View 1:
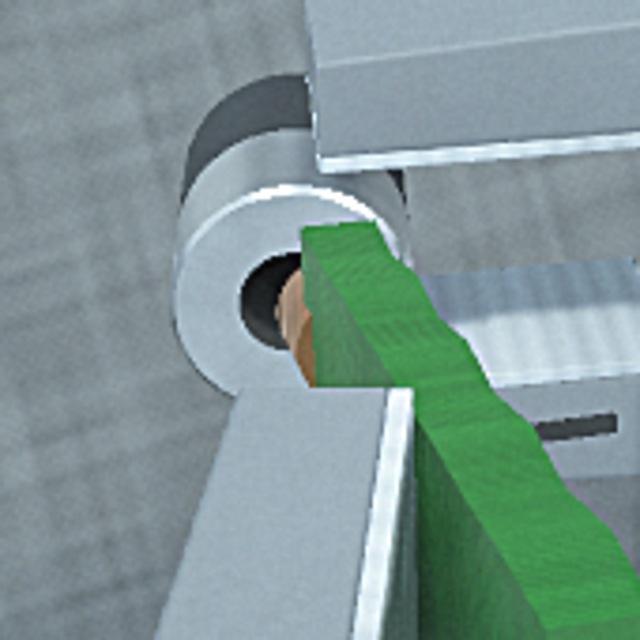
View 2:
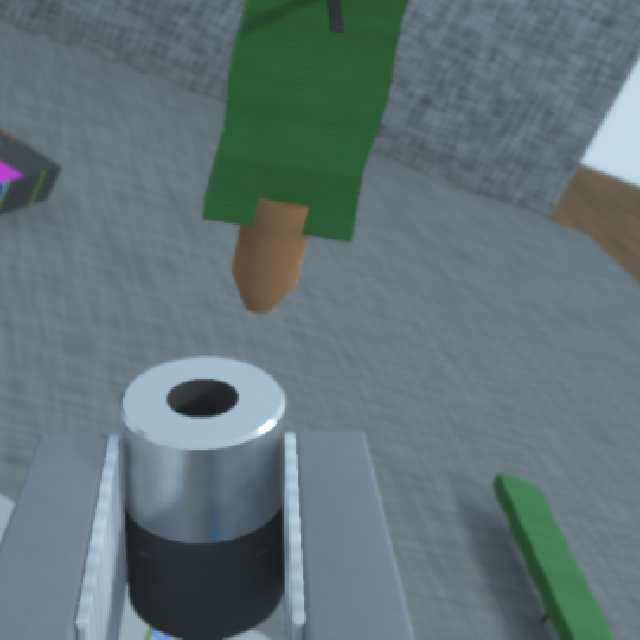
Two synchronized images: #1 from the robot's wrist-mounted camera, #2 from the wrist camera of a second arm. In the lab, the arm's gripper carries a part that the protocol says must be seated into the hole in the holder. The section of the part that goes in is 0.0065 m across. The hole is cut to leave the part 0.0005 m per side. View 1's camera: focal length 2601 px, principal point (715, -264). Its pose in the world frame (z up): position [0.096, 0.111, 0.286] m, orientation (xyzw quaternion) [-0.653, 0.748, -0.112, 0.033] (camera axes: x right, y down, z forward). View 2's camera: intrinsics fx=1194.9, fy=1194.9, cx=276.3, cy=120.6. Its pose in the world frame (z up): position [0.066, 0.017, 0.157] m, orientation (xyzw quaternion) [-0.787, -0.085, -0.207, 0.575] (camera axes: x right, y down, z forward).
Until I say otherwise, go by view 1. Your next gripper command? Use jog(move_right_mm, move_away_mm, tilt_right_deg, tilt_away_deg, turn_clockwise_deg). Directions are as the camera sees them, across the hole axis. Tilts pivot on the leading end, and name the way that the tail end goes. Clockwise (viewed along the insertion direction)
jog(-1.9, 5.7, -8, 11, 0)
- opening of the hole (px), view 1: (292, 302)
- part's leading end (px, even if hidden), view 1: (320, 296)
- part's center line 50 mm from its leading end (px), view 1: (470, 551)
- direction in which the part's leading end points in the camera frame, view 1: [-0.28, -0.03, 0.96]
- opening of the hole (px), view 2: (202, 397)
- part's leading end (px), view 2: (257, 305)
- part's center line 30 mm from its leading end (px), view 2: (320, 21)
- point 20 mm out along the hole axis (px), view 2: (198, 216)
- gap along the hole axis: 0.0115 m
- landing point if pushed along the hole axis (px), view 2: (258, 408)
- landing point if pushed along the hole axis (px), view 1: (320, 224)
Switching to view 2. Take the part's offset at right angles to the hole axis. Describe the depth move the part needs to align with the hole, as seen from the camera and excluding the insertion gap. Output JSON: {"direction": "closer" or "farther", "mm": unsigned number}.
{"direction": "farther", "mm": 2.3}
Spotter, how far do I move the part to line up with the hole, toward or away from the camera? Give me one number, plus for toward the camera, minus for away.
-2.3 mm
